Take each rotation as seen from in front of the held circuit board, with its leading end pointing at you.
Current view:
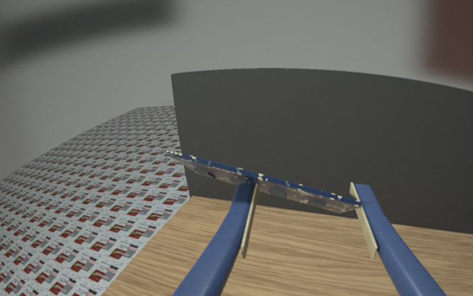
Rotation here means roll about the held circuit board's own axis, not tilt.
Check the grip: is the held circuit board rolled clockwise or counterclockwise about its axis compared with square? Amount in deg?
Counterclockwise, 15 deg
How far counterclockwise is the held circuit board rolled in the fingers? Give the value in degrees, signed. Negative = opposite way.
15
